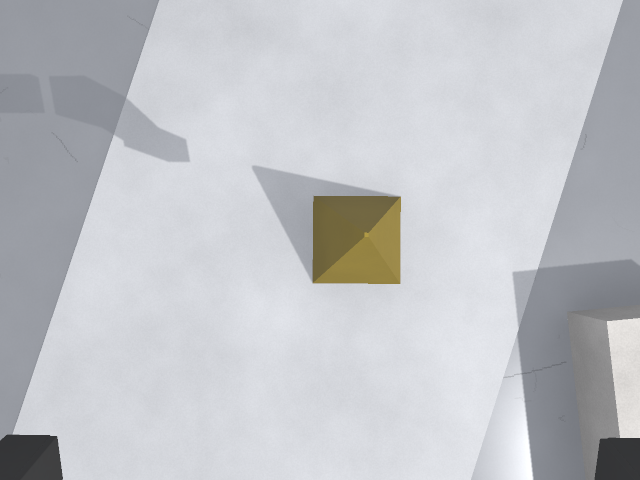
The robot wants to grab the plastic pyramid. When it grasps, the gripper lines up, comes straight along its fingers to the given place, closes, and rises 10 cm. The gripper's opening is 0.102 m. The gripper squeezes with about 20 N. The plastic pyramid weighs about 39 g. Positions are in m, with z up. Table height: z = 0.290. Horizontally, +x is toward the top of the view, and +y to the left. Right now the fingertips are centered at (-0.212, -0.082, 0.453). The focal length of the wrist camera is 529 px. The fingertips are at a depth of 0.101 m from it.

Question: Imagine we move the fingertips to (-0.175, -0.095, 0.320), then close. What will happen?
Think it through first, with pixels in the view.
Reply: Open fingertips: (239, 259) and (470, 259)
Their height above the table: 0.030 m
Way in: clear.
The fingers overlap it by 0.012 m from their tips.
Width at the pads: 0.024 m
Once gripped, the pads press on it about 20° from head-on.
Weight: about 39 g
Center of mass: (358, 238)
The pads can hold that.
Answer: It's held firmly, and lifts cleanly.
